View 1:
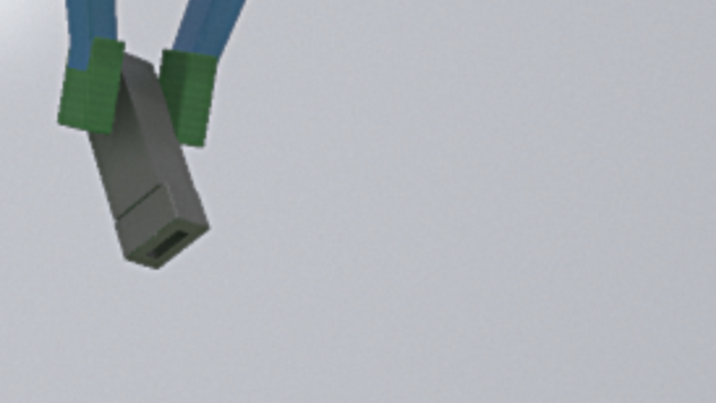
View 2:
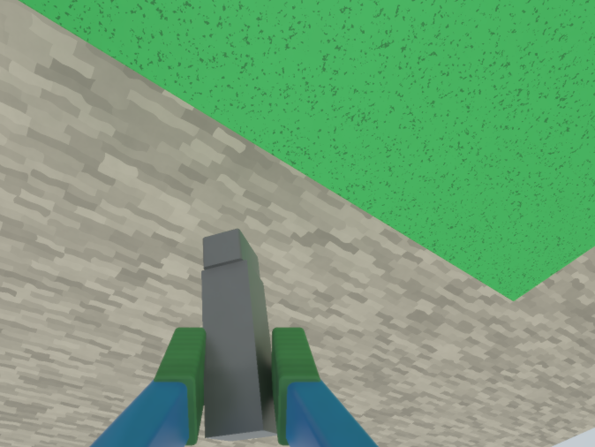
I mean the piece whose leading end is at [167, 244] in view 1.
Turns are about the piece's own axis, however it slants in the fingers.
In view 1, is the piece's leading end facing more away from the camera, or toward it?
toward
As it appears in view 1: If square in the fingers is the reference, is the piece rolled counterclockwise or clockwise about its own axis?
clockwise
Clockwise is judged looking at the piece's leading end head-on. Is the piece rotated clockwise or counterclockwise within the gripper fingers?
clockwise
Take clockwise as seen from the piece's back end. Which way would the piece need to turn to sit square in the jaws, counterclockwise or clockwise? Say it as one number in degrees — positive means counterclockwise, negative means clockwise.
-19
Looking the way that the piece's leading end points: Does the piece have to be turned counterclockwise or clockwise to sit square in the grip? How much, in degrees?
19° clockwise
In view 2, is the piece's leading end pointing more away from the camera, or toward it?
away
